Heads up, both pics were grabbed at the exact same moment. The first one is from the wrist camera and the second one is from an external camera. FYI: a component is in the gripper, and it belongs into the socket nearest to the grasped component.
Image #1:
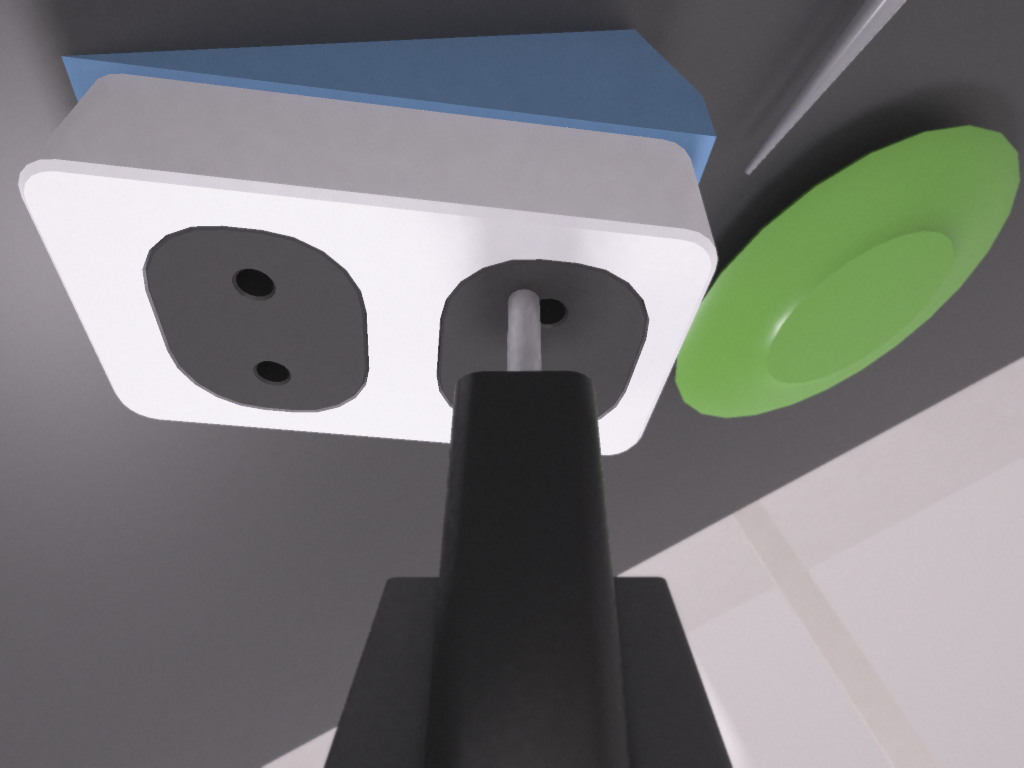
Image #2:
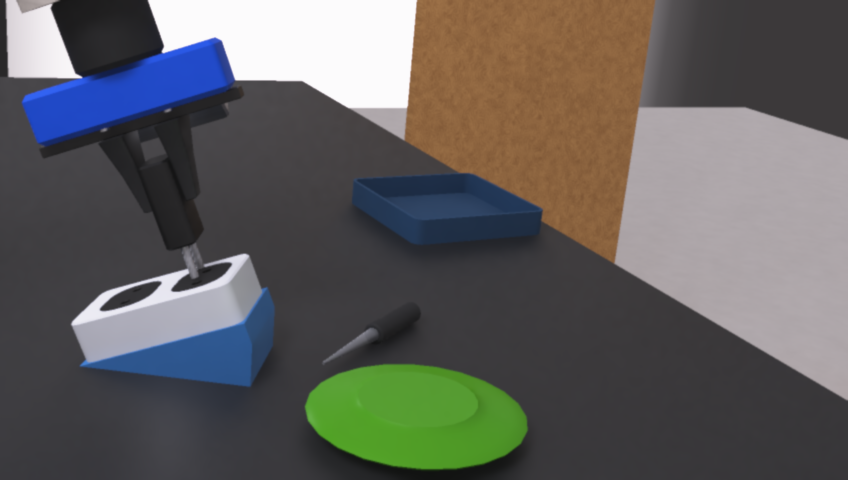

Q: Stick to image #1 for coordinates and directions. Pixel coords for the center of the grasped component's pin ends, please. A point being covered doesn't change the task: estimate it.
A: [524, 346]
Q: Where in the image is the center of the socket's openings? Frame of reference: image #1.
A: [538, 357]
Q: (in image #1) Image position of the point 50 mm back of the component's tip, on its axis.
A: [526, 690]
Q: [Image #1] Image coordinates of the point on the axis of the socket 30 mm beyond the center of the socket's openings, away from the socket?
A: [541, 529]
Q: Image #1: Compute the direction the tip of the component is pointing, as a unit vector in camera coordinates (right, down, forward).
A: [0.01, -0.74, 0.67]
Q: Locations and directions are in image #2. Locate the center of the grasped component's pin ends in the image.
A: [198, 273]
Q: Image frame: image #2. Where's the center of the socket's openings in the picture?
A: [201, 276]
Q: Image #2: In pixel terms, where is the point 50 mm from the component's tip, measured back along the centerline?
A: [166, 186]
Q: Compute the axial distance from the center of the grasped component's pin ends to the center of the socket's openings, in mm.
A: 1.4 mm
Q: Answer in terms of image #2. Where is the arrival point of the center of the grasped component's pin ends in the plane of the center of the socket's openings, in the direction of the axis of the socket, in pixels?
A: [199, 275]
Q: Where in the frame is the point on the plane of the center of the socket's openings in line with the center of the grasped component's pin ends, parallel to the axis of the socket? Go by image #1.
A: [524, 340]
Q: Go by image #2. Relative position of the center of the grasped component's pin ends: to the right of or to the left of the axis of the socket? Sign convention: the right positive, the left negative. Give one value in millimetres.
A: -1.2
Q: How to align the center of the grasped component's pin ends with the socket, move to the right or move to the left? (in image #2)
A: right
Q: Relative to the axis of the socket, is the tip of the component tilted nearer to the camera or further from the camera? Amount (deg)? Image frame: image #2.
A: nearer, 1°
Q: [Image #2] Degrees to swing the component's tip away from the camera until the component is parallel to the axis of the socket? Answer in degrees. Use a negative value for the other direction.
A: +1
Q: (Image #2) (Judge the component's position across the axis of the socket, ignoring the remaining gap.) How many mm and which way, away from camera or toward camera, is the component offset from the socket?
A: 4.3 mm away from the camera.
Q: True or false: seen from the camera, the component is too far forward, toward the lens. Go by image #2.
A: False
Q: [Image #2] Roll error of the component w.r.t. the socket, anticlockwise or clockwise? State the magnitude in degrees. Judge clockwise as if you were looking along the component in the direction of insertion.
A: anticlockwise, 8°
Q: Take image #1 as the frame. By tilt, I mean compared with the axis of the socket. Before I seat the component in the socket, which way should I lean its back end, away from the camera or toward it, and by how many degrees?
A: Away from the camera, by 2 degrees.
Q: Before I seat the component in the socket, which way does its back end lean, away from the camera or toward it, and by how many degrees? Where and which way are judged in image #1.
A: Toward the camera, by 2 degrees.
